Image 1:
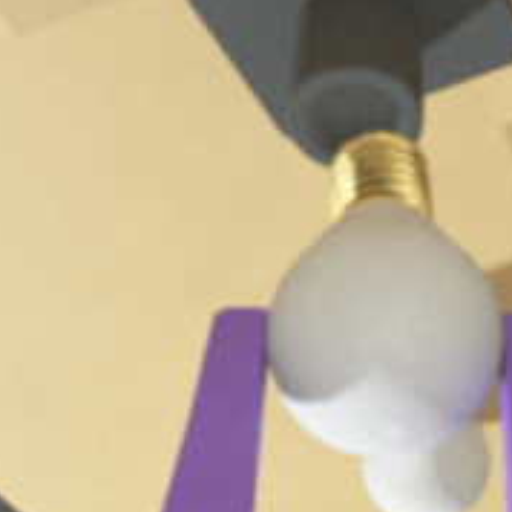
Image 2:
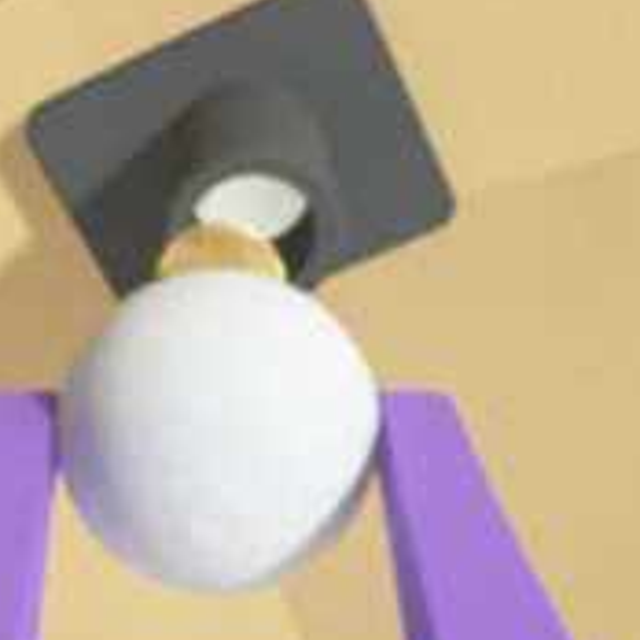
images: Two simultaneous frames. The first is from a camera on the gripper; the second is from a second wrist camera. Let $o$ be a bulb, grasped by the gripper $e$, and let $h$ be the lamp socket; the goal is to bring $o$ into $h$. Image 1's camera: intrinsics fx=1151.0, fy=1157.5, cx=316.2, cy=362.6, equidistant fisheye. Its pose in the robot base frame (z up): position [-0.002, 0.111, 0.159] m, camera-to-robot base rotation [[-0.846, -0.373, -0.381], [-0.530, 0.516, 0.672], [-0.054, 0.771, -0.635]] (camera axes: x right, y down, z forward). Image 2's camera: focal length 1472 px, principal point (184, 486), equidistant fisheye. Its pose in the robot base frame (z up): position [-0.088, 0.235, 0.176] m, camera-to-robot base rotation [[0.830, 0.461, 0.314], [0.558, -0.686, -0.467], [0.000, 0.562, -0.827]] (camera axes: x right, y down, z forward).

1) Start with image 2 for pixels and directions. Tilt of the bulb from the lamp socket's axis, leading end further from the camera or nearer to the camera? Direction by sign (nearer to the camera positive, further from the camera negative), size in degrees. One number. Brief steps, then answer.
Leading end at (219, 277)
30 mm back along its center line: (216, 456)
If it were straight, that would be at (228, 456)
The difference has a component of 1.2 px nearer to the camera
At about 11.3 px/mm, that's 1.2 / 11.3 = 0.1 mm
Its rear end leans asin(0.1 / 30) = 0° that way
So: 0
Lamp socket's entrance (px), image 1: (354, 122)
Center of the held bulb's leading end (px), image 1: (381, 168)
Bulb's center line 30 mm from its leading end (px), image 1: (385, 362)
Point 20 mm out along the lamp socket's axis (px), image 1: (349, 232)
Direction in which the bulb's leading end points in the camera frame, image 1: [0.03, -0.77, 0.64]
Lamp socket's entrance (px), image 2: (253, 235)
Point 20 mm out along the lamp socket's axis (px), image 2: (263, 332)
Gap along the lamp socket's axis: 9.0 mm
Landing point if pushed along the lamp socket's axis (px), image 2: (217, 237)
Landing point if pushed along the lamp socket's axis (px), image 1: (382, 121)
